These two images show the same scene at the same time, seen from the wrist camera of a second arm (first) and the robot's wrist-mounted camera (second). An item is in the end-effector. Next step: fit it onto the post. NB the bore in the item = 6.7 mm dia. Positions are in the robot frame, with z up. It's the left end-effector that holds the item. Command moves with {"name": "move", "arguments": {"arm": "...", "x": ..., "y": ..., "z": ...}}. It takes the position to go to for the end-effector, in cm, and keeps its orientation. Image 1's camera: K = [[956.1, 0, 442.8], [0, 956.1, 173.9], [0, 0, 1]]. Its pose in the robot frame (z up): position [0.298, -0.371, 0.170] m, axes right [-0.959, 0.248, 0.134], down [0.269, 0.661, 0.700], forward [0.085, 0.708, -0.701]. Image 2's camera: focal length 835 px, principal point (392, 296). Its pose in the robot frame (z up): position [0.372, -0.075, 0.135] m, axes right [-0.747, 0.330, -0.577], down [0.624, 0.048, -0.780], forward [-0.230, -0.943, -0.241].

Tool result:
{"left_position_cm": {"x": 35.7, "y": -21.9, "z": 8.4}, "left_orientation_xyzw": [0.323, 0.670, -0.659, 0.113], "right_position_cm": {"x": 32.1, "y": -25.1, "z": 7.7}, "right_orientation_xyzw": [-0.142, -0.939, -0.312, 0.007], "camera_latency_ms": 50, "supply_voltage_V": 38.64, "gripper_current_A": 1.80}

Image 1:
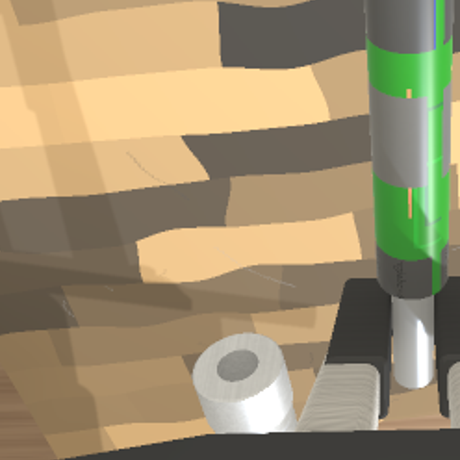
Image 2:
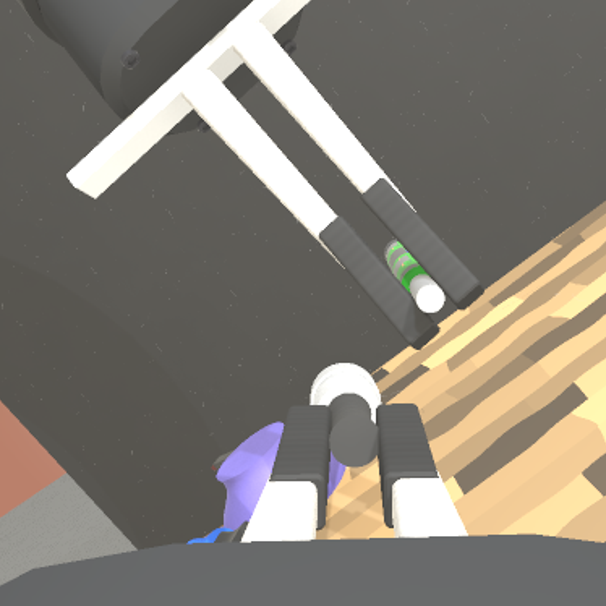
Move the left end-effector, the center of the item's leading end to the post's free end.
{"name": "move", "arguments": {"arm": "left", "x": 33.0, "y": -21.3, "z": 9.0}}
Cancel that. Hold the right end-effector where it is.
{"name": "move", "arguments": {"arm": "right", "x": 32.1, "y": -25.1, "z": 7.7}}
